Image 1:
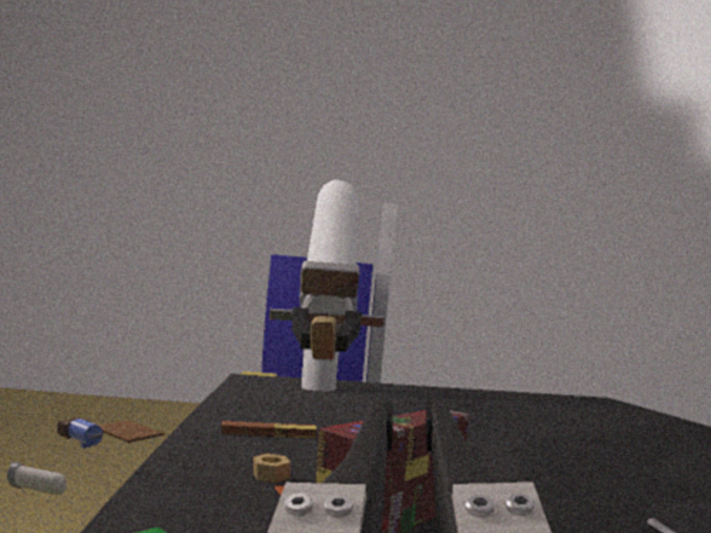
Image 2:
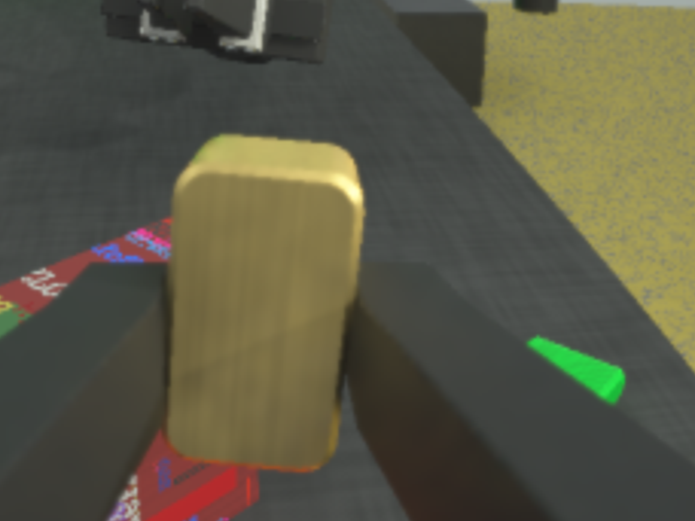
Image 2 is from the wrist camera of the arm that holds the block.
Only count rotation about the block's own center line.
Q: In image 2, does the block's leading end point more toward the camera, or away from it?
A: Away
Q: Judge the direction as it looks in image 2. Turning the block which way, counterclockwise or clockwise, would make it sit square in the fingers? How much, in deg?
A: Counterclockwise, 5 degrees
